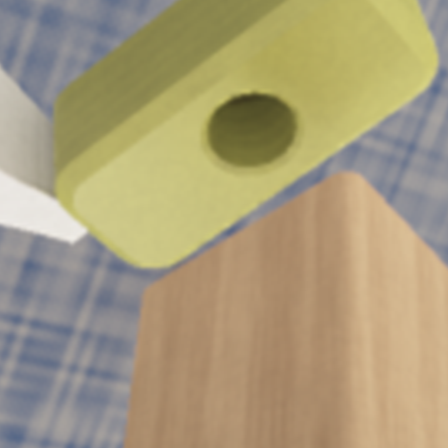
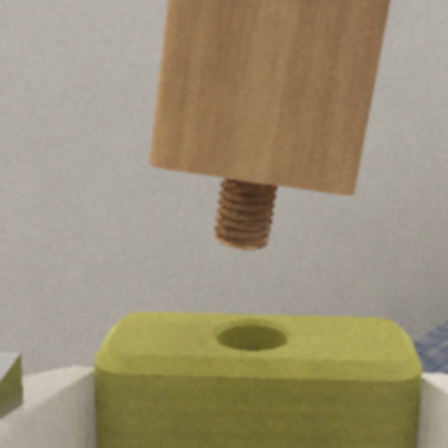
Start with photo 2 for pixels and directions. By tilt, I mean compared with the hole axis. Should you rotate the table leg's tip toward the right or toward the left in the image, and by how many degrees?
Toward the right, 7°

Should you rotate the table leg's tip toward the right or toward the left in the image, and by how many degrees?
Toward the right, 7°

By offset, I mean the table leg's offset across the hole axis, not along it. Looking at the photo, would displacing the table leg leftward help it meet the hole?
No

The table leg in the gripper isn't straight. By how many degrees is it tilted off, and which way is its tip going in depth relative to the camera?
6°, tip away from the camera

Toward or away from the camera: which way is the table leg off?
Away from the camera

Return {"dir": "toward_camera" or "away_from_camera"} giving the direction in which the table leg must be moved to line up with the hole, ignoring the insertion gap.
{"dir": "toward_camera"}
